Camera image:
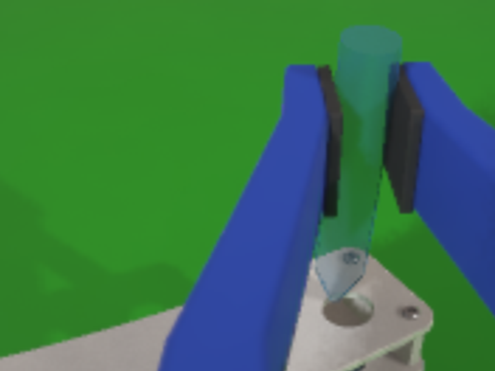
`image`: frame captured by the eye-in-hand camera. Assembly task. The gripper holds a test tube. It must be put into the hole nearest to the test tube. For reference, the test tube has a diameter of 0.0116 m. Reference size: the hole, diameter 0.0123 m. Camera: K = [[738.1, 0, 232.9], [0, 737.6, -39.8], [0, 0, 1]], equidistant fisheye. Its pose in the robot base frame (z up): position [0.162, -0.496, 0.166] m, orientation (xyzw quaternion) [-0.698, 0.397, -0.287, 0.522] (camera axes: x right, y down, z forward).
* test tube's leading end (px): (334, 298)
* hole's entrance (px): (347, 309)
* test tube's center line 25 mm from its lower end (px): (346, 221)
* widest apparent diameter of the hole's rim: 53 px
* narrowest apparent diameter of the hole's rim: 35 px
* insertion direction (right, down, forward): [0.01, 0.96, 0.29]
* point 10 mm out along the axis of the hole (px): (351, 277)
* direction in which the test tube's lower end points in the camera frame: [-0.02, 0.93, 0.38]
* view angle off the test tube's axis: 42°

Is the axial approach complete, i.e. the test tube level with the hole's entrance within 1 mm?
yes
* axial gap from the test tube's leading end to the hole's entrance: 0 mm
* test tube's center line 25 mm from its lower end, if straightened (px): (341, 214)
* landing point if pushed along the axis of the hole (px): (334, 298)

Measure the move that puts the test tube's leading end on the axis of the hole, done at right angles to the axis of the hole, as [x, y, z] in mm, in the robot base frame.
[-1.8, -4.2, 0.0]

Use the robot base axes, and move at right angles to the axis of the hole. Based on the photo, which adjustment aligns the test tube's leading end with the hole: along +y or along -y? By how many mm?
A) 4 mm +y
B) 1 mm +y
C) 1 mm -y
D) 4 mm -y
D

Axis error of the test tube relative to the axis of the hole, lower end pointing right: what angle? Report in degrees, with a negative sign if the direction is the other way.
-3

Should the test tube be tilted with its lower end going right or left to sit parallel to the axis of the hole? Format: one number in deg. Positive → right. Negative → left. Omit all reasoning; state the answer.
3

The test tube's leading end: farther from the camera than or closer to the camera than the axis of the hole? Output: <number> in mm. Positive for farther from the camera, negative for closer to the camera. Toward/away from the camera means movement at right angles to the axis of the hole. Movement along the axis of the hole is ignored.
3

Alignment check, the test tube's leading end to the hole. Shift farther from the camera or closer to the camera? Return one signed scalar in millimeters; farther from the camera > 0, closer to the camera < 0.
-3

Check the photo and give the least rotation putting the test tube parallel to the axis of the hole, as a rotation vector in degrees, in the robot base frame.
[-5, 3, 0]

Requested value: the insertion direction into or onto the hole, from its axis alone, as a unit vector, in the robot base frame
[0.00, 0.00, -1.00]

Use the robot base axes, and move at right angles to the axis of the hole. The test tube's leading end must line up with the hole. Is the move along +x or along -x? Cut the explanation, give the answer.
-x

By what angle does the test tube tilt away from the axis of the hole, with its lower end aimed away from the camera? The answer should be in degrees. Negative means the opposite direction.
5

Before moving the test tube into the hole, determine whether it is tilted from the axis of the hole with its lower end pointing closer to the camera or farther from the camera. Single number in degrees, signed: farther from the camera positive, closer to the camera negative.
5

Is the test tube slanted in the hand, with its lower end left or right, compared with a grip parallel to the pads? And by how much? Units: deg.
2° left
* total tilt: 6°
